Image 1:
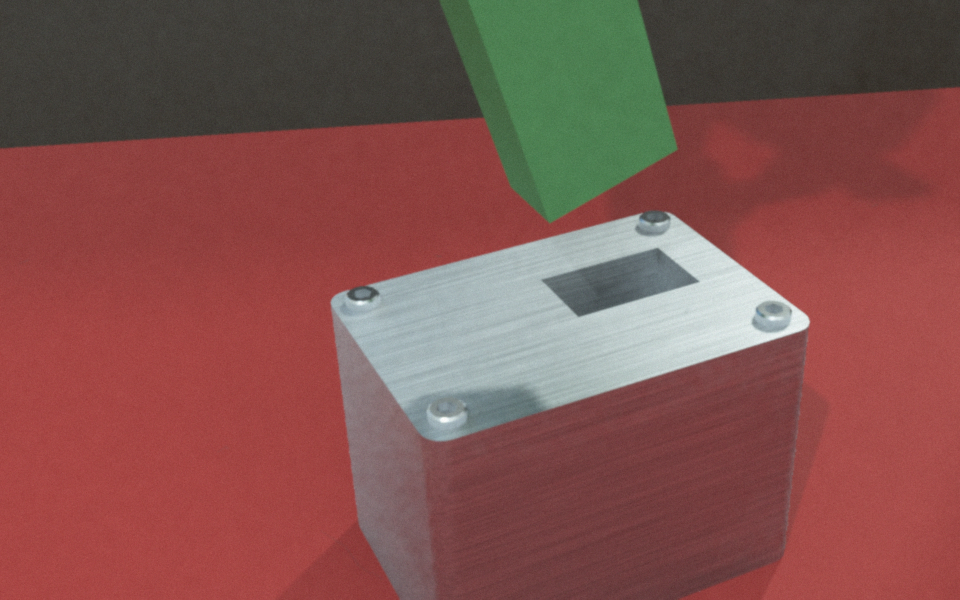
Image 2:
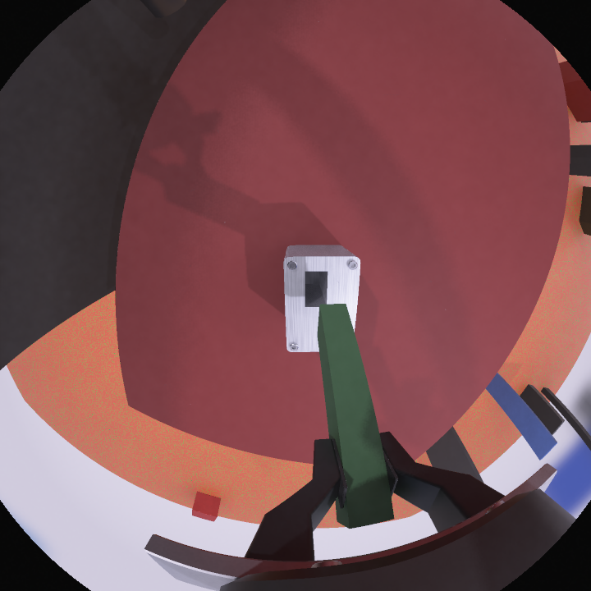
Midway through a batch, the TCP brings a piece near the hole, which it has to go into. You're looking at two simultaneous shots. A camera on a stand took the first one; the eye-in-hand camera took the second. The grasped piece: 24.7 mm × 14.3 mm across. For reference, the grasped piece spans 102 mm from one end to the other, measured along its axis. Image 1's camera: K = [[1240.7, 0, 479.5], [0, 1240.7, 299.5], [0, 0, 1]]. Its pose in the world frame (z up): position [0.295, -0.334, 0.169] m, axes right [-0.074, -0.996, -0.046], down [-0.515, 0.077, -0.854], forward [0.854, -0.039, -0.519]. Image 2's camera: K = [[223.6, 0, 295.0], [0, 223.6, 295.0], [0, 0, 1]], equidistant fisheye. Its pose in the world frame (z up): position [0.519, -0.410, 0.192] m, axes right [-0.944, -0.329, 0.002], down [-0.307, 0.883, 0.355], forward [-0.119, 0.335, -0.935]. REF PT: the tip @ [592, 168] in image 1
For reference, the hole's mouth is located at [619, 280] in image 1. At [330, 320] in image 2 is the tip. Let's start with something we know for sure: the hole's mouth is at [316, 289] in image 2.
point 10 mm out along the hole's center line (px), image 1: [620, 232]
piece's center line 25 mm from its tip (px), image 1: [550, 39]
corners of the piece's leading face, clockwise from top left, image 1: [510, 187], [632, 117], [677, 149], [549, 223]
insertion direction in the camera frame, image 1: [0.05, 0.85, 0.52]
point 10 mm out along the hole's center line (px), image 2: [317, 294]
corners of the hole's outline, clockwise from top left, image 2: [305, 271], [327, 271], [326, 306], [305, 307]
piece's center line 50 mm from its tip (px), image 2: [345, 401]
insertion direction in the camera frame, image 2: [0.00, -0.36, 0.93]
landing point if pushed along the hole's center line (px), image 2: [324, 301]
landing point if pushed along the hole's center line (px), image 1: [592, 308]
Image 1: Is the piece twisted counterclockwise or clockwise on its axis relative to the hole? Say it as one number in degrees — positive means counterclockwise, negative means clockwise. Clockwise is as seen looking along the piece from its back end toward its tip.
0.0
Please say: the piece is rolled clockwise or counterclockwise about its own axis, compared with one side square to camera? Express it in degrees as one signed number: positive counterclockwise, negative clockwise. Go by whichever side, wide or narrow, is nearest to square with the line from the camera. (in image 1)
19.7
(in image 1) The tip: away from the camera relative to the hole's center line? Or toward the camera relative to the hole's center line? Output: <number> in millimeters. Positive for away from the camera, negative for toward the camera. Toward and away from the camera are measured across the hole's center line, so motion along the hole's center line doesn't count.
-9.8
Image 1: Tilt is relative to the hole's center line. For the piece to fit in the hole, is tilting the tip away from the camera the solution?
No
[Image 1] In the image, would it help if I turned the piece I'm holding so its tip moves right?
No
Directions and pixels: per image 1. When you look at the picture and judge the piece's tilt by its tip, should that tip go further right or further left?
The tip should go further left.
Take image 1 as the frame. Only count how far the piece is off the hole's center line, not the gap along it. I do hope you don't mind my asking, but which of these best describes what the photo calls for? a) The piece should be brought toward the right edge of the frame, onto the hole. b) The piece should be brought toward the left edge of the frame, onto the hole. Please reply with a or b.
a
